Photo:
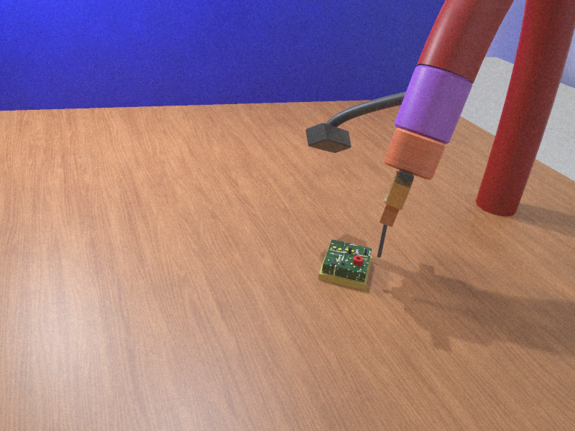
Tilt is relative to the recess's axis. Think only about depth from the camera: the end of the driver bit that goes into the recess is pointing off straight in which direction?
Toward the camera
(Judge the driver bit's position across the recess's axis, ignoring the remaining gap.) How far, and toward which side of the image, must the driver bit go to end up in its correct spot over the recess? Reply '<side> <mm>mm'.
left 23.4mm
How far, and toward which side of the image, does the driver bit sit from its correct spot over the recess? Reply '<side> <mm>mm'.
right 23.4mm
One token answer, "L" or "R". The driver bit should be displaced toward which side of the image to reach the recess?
L
